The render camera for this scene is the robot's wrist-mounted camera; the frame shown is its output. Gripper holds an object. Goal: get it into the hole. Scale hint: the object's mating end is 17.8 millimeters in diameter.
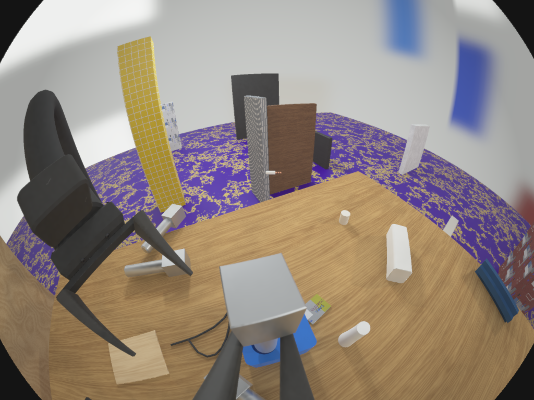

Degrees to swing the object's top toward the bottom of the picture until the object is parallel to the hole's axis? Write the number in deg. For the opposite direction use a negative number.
+1
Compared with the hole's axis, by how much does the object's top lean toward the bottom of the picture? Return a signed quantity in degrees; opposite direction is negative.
-1
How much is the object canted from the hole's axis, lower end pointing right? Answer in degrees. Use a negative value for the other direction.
-1
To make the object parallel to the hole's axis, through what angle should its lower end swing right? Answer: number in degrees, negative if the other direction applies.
+1
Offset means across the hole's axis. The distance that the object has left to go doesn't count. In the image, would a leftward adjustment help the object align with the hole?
Yes
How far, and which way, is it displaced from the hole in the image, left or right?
1.6 mm right
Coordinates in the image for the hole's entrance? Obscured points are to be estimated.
(263, 342)
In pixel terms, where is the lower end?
(265, 343)
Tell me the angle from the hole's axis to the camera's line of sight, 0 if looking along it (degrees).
10
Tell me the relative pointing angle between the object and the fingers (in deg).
68
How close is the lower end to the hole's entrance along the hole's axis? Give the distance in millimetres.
Can't tell exactly from nearly end-on: roughly 0 to 16 mm. A side view would help.
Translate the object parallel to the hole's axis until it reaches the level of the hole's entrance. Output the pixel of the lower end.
(265, 344)
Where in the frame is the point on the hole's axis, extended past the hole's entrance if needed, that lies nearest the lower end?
(263, 341)
